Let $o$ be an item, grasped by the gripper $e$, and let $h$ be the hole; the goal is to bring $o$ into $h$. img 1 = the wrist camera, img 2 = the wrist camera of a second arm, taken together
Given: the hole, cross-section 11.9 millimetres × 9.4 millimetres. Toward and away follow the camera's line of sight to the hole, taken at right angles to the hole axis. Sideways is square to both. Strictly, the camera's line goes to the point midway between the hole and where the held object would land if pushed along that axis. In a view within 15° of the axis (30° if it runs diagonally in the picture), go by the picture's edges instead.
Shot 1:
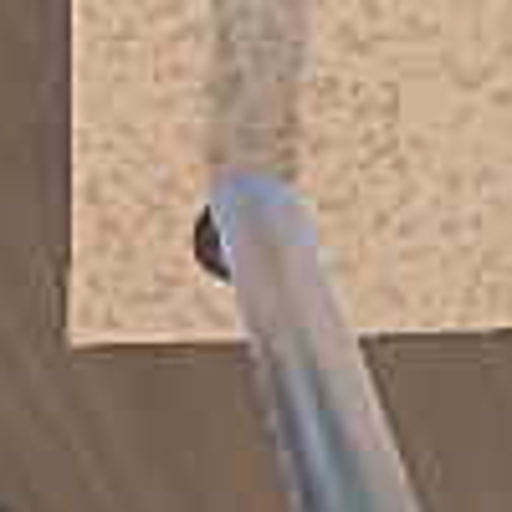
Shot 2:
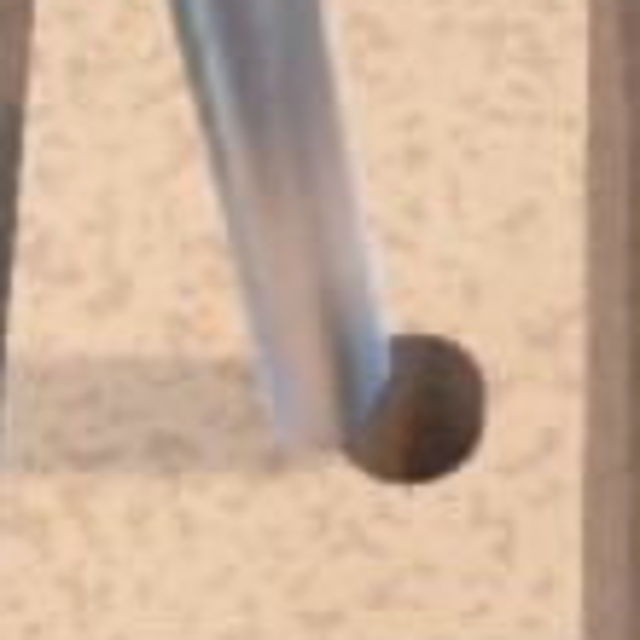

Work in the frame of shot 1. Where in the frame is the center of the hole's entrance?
(251, 236)

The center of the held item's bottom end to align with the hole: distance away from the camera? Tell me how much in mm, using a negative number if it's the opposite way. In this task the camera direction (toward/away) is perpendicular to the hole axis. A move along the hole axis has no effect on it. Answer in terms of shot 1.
4.6

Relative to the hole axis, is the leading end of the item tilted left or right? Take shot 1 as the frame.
Right

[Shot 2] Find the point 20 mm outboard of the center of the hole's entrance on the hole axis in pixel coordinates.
(371, 219)

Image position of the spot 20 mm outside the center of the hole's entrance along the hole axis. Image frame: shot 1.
(288, 323)

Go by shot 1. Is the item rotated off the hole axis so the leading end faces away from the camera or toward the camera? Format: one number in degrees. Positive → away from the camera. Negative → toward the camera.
0

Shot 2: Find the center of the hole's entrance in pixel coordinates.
(411, 408)

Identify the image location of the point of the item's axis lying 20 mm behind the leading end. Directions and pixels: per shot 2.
(295, 231)

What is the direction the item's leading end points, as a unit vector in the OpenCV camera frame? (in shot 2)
[-0.02, 0.39, 0.92]

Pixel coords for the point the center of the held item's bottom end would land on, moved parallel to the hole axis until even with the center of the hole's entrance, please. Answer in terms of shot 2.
(334, 414)

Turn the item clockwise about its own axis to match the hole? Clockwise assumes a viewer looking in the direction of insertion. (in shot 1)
No

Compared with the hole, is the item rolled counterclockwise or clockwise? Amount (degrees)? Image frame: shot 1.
Clockwise, 25°

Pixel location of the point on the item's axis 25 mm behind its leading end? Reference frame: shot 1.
(289, 303)

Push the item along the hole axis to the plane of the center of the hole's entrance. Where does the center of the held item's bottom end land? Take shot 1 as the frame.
(249, 189)

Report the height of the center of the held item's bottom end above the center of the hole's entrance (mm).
0.2 mm

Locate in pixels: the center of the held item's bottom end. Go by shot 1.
(250, 190)

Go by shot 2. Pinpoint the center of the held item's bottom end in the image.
(334, 412)
